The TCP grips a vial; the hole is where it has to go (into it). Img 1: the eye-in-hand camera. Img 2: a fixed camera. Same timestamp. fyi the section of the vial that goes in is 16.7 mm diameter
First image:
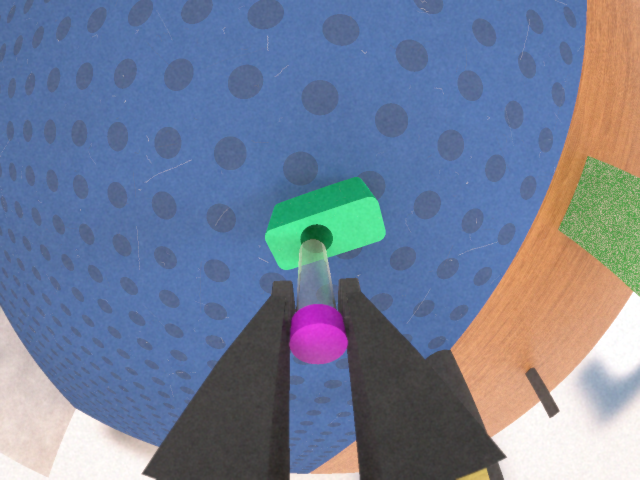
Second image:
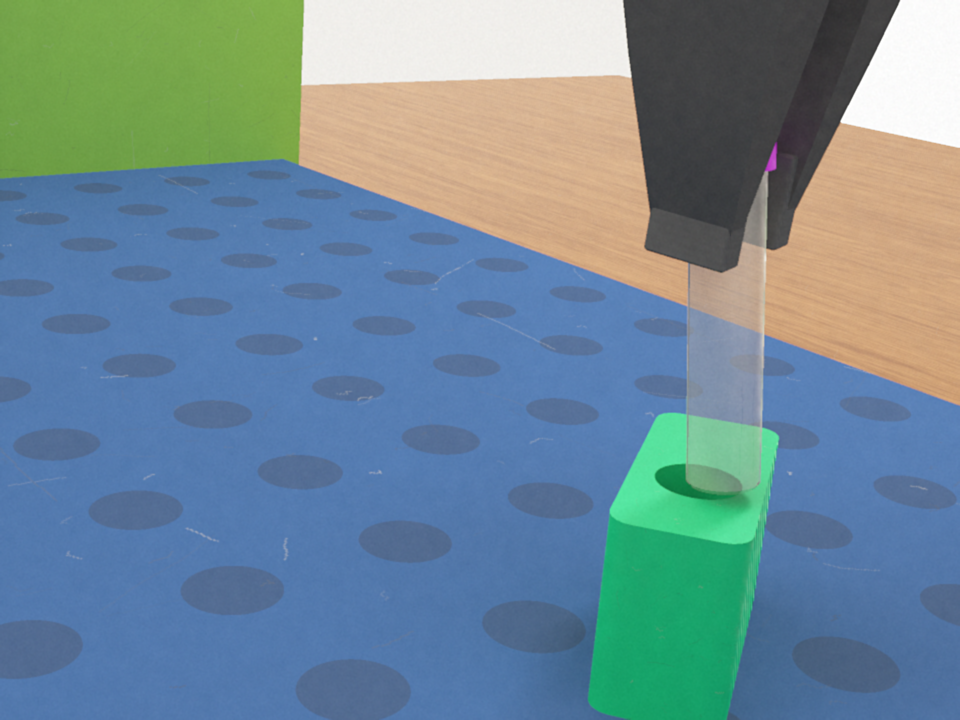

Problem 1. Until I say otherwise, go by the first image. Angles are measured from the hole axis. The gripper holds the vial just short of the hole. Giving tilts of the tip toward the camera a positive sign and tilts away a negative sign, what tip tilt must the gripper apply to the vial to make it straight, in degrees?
+8°

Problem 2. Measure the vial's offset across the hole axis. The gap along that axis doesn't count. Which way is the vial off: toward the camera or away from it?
Away from the camera, 7.2 mm.

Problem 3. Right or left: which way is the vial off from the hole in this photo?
It's off to the left.

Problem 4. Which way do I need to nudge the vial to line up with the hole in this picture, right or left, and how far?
Right, 2.9 mm

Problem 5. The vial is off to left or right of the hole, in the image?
Left
